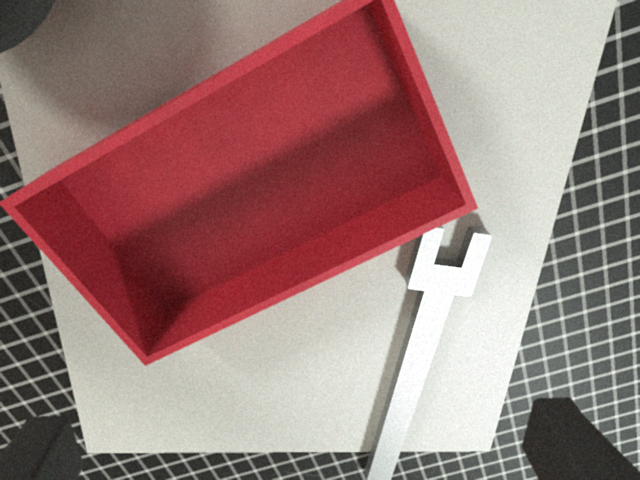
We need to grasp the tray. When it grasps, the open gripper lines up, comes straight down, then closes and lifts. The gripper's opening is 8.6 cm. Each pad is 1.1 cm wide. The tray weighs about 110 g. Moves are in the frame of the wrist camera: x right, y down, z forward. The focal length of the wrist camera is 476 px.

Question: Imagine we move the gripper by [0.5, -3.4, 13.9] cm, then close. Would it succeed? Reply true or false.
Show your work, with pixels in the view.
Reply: Open fingertips: [235, 247] and [412, 243]
Their height above the table: 1.6 cm
Way in: clear.
The fingers overlap it by 2.5 cm from their tips.
Width at the pads: 3.2 cm
Once gripped, the pads press on it head-on.
Weight: about 110 g
Center of mass: [250, 183], 5.0 cm horizontally from the middle of where it's gripped
The pads can hold that.
Answer: true

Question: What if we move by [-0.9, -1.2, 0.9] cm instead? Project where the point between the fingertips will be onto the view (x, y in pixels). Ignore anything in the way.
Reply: [265, 355]
